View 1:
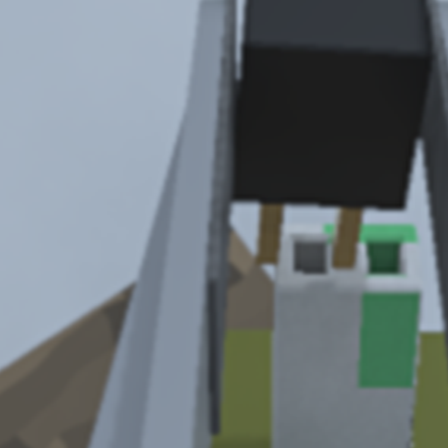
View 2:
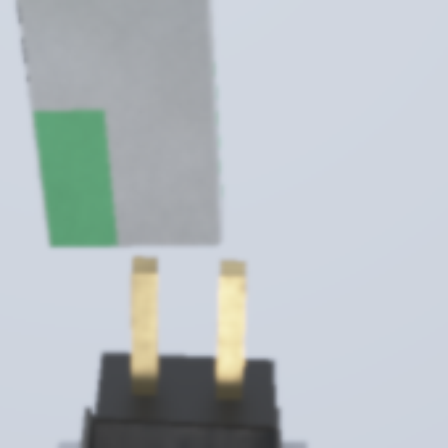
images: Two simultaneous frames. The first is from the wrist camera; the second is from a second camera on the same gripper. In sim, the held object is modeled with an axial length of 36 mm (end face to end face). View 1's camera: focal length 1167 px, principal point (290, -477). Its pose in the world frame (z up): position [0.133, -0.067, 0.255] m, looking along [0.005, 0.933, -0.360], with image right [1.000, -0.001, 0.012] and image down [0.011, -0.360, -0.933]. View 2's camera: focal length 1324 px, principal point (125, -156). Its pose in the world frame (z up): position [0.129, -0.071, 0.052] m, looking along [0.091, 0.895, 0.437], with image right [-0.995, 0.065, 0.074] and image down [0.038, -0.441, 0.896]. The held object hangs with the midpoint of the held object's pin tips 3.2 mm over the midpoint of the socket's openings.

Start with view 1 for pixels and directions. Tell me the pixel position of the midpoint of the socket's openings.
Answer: (347, 254)

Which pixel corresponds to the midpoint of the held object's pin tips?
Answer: (304, 255)

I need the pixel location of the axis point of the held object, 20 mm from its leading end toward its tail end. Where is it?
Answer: (321, 126)

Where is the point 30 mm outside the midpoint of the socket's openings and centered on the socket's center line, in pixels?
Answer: (356, 40)

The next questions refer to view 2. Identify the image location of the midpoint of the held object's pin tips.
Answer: (188, 266)

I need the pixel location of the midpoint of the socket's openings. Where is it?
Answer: (136, 220)

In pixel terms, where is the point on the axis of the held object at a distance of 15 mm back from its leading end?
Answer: (186, 394)

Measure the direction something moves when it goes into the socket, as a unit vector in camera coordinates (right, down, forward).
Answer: [-0.07, -0.90, -0.44]

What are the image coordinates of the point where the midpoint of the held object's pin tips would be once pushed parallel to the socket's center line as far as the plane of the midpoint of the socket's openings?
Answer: (187, 239)

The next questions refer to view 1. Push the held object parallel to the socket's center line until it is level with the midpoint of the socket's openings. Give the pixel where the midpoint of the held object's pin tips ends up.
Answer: (304, 277)

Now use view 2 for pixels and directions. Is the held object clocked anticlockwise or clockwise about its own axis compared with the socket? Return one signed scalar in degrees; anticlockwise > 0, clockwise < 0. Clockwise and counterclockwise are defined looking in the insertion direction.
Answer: 0.0

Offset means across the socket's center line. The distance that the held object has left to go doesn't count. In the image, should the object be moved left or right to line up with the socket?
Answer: Left

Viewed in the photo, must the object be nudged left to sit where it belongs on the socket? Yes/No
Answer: Yes

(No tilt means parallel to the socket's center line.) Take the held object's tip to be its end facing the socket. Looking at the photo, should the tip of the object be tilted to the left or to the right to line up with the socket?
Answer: To the left.

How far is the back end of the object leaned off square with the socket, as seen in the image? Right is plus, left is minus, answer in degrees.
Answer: -4.2°

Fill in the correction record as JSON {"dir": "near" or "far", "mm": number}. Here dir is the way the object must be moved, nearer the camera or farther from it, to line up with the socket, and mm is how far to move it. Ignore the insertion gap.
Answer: {"dir": "far", "mm": 3.1}

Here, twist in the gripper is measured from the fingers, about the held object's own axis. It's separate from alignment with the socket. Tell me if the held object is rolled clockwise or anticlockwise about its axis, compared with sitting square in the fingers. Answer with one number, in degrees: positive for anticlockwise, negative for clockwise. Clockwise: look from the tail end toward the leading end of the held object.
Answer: -0.1

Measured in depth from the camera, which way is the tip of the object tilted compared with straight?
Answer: Away from the camera

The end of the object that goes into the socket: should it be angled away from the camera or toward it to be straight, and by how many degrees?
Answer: Toward the camera, 3.9°
